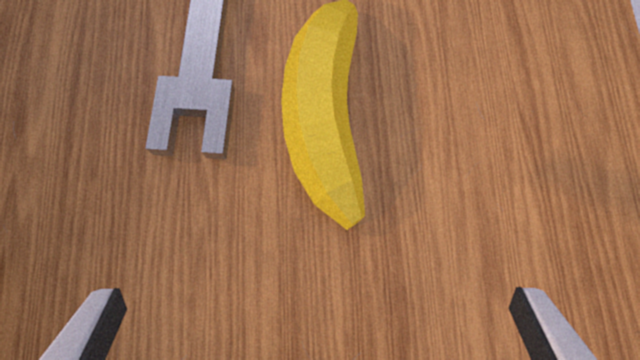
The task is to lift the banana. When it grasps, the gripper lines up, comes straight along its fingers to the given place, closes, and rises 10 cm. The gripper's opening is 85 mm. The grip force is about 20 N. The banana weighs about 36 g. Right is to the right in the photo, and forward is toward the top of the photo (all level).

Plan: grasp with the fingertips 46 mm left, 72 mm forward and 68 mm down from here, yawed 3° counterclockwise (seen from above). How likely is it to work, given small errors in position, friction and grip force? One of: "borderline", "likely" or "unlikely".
unlikely
